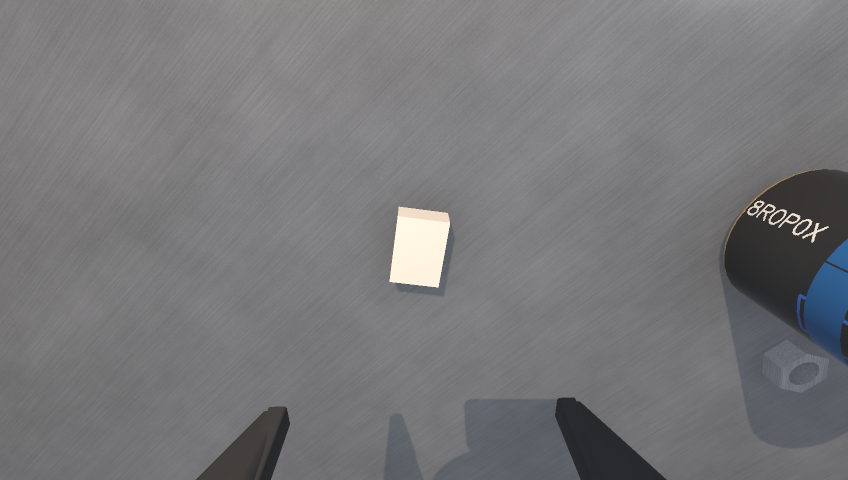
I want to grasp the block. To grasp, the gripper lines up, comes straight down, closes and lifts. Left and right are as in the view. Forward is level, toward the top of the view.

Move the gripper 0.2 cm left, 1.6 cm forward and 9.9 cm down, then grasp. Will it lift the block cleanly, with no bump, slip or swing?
Yes
